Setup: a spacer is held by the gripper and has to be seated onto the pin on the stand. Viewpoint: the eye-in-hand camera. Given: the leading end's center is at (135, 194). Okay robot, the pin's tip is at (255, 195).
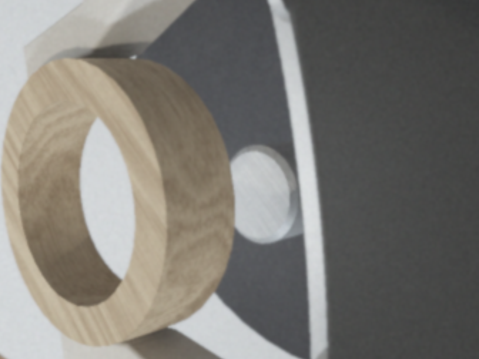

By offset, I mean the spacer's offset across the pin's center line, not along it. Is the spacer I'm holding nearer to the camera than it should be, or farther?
It's nearer than it should be.

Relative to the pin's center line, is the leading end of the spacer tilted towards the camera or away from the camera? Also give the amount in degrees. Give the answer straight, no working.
0 degrees

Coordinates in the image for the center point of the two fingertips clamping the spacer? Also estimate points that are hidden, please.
(70, 201)

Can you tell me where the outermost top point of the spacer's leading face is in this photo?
(110, 64)

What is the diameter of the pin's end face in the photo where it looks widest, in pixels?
87 px

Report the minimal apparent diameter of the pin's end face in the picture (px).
64 px

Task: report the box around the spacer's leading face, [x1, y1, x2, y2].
[62, 58, 235, 325]

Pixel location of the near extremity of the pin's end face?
(288, 189)

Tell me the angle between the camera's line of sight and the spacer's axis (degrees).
51 degrees

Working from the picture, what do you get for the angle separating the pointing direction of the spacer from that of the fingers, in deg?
90 degrees

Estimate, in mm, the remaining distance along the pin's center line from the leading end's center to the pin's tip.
33 mm

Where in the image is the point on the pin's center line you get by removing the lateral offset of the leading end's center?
(124, 219)

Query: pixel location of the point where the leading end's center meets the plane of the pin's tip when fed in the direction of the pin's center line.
(266, 173)

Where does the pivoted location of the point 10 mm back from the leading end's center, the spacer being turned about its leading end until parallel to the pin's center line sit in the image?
(83, 202)
